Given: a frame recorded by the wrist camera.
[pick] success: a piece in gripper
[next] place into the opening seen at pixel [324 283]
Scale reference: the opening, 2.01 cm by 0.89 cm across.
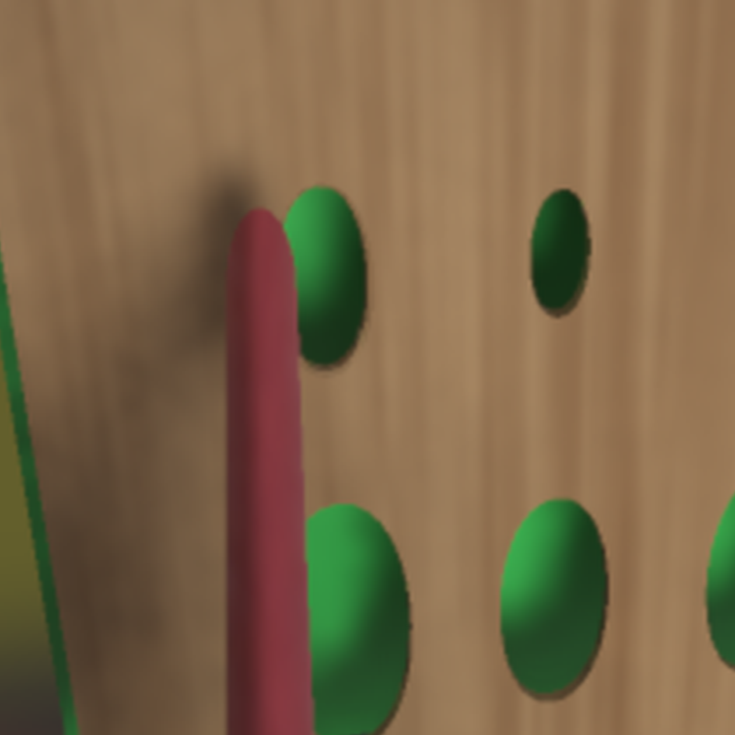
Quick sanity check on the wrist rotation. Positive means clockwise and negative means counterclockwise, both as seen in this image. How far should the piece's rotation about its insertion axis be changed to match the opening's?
-3°

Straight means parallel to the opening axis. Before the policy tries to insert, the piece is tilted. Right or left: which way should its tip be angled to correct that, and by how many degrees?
Left, 9 degrees

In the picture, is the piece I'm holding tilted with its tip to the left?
No

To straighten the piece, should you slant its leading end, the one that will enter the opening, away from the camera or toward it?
away

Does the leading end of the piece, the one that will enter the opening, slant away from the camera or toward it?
toward

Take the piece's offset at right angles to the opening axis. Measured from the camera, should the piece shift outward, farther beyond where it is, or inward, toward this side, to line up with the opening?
Outward

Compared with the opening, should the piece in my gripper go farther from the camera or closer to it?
It should go farther from the camera.

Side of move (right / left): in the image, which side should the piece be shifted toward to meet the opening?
Right

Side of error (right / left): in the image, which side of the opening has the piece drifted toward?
Left

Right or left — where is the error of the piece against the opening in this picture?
Left
